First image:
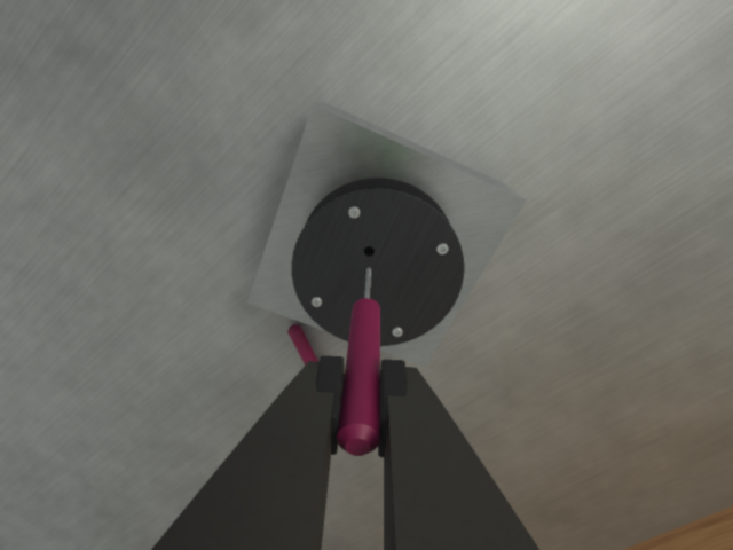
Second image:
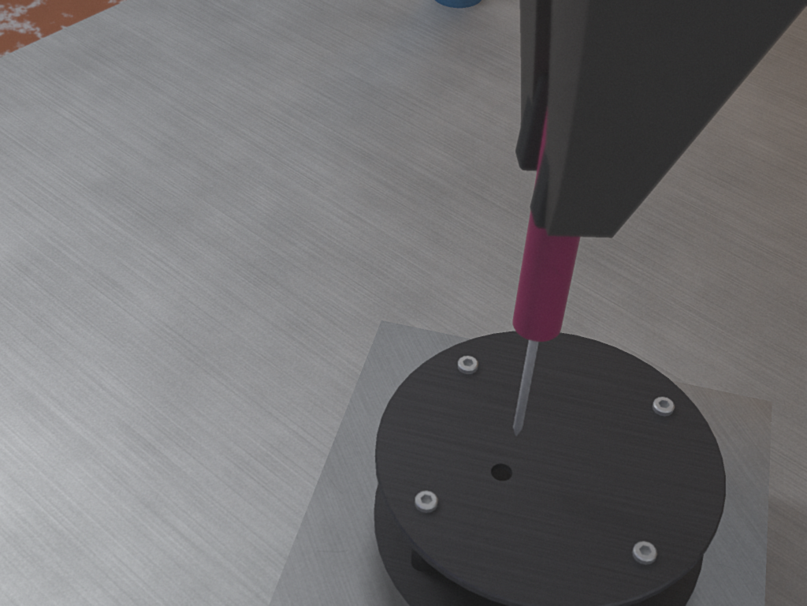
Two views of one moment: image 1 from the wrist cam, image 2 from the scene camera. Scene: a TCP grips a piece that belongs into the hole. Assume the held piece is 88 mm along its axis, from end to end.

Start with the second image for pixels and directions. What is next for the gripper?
Move the piece 1.9 mm to the left. Then push it straight in.
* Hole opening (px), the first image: (369, 251)
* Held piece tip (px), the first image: (369, 267)
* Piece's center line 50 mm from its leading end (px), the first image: (364, 339)
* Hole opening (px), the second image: (501, 472)
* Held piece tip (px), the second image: (516, 435)
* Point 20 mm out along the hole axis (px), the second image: (510, 412)
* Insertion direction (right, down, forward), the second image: [-0.03, 0.72, 0.70]
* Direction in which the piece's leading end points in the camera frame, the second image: [-0.05, 0.71, 0.70]
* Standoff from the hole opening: 11.9 mm
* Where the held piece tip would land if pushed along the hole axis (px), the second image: (510, 470)
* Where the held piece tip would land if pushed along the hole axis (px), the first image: (369, 255)
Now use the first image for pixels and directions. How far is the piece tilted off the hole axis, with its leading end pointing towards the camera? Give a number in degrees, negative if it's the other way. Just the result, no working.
+1
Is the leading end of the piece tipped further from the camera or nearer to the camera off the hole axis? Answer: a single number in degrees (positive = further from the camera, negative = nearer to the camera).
-1
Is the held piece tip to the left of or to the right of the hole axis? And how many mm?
Right, 0.3 mm
